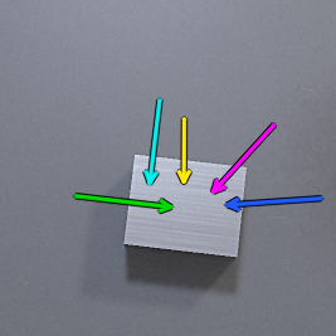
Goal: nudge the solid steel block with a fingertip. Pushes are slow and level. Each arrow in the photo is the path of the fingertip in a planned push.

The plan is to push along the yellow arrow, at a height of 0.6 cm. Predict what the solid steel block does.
It slides along with almost no turn.
